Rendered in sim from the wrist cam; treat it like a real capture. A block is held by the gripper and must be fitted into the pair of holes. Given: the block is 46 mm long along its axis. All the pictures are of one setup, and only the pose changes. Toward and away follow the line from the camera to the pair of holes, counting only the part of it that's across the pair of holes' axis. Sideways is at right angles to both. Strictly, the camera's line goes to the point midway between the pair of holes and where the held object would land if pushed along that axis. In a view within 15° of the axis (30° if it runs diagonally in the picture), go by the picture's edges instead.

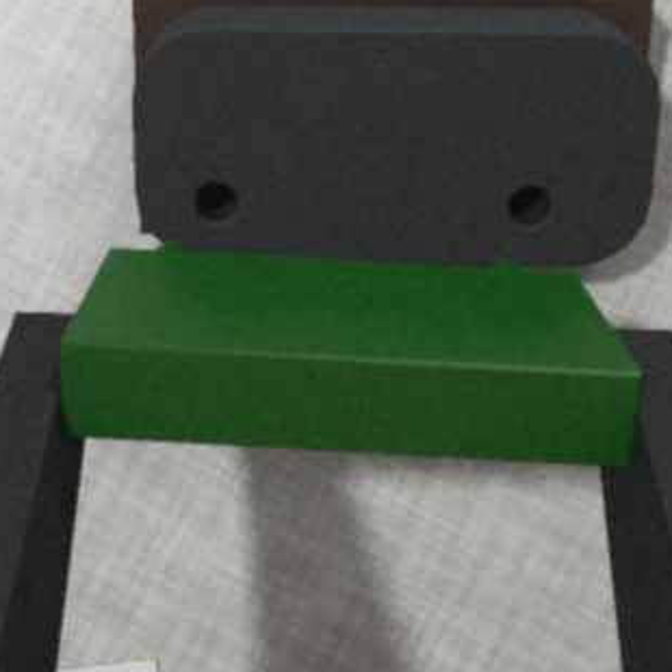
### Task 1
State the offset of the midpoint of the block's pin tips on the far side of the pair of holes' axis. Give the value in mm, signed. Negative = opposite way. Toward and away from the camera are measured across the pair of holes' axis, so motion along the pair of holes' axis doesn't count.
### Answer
4.2
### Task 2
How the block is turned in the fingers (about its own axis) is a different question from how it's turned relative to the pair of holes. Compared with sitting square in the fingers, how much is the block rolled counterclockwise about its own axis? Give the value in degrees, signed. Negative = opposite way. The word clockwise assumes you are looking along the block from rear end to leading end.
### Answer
-2
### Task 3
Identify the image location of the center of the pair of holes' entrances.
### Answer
[372, 205]

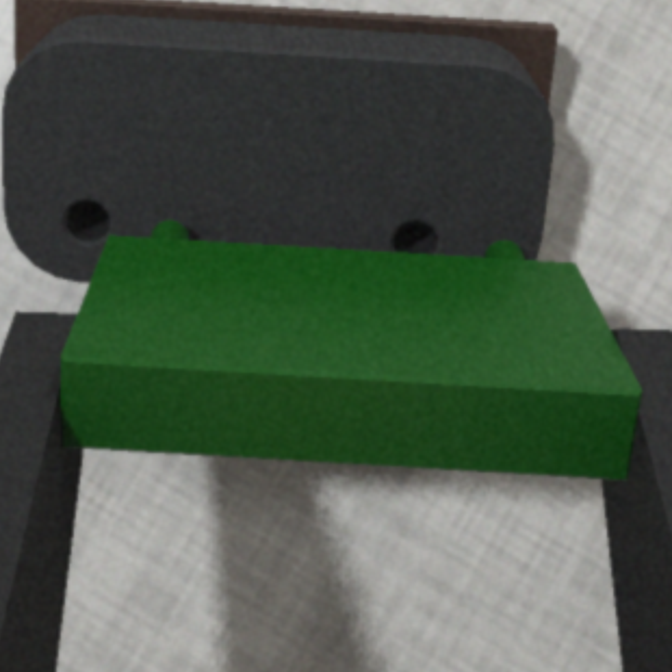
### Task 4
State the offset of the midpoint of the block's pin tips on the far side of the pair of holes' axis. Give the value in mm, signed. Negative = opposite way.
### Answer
0.5
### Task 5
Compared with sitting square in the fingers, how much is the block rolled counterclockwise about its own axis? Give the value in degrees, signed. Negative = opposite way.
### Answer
-2
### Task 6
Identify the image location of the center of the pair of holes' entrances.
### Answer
[251, 233]

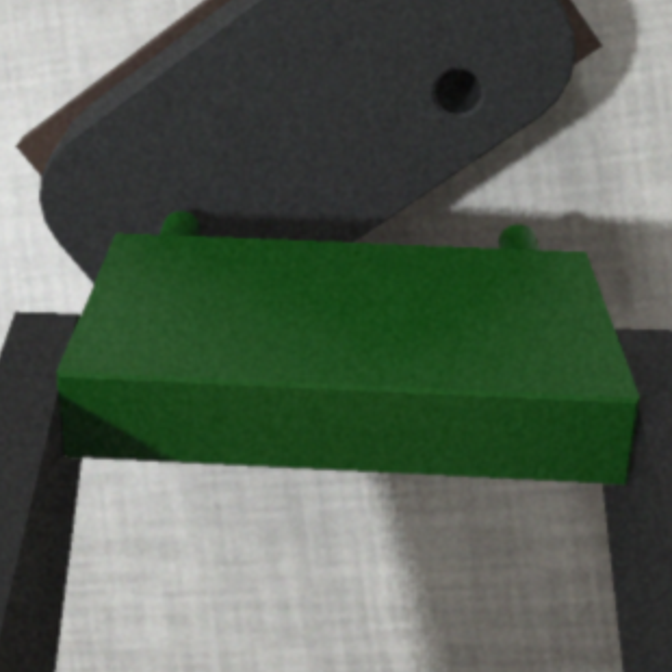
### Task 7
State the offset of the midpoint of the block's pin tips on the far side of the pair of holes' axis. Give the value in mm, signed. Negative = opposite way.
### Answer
5.7
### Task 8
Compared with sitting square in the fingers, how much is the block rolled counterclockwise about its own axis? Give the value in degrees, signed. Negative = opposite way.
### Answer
0
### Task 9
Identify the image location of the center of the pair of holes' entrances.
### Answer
[320, 188]

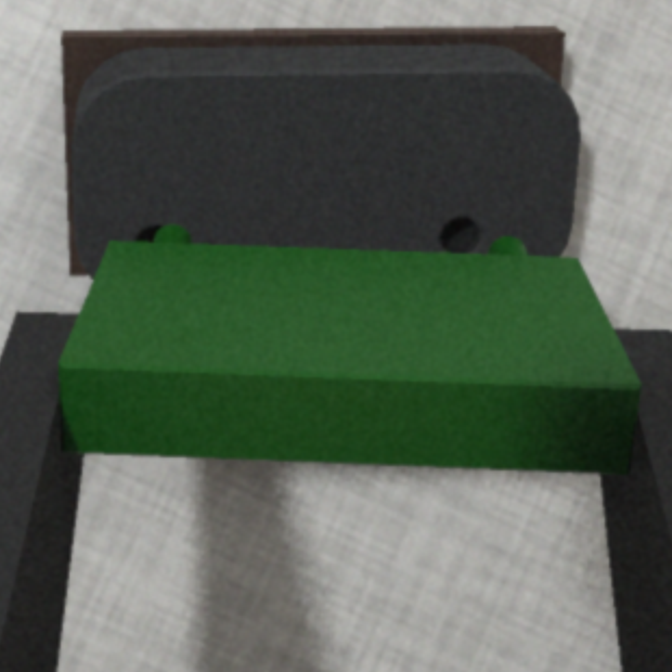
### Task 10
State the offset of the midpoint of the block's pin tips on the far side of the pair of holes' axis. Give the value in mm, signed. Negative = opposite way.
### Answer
-3.8
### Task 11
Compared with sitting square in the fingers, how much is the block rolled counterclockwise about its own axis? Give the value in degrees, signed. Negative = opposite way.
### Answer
-1
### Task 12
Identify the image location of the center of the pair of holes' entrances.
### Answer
[311, 242]

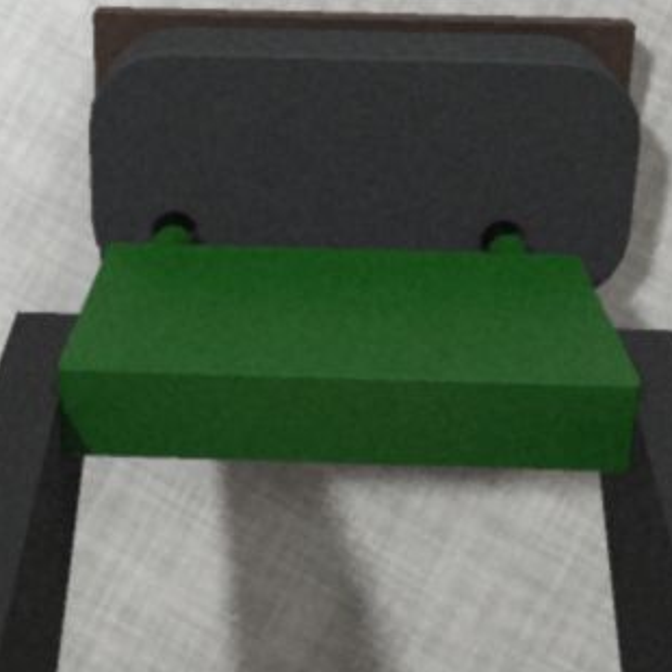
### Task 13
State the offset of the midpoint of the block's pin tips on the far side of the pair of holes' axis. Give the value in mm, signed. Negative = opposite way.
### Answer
0.0
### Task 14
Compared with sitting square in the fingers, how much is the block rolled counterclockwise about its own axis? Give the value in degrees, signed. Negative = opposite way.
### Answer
0
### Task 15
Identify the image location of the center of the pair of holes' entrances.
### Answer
[339, 238]

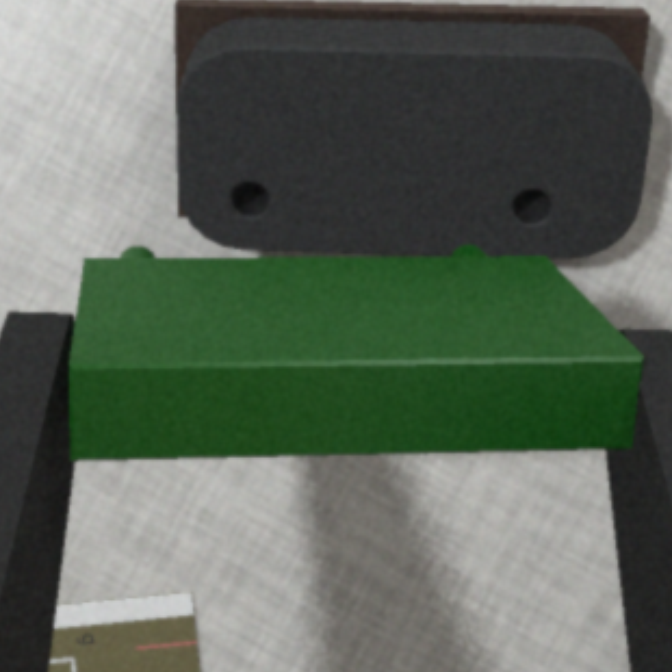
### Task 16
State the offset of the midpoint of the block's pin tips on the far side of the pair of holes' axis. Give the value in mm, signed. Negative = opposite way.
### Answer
-6.4
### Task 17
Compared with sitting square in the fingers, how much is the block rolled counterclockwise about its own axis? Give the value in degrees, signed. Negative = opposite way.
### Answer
-1
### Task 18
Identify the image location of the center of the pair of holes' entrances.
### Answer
[391, 204]

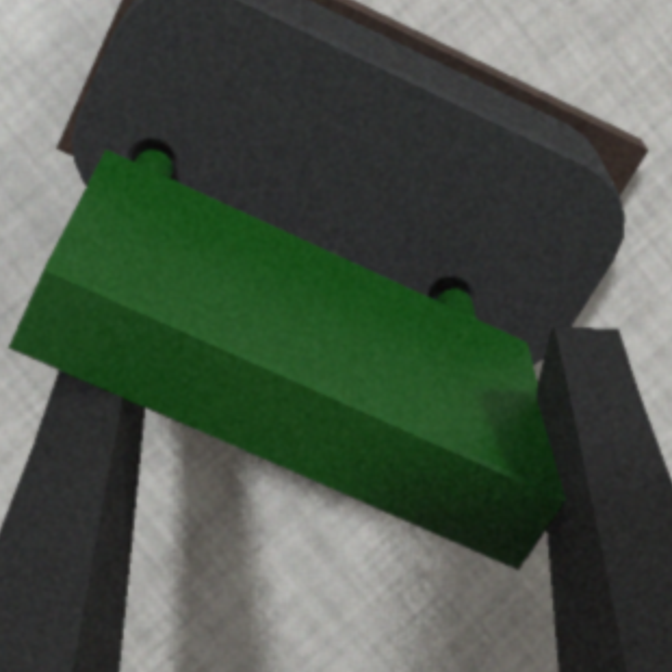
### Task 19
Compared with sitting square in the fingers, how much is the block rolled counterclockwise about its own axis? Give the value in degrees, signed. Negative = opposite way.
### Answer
-25
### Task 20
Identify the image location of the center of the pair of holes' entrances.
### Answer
[303, 231]
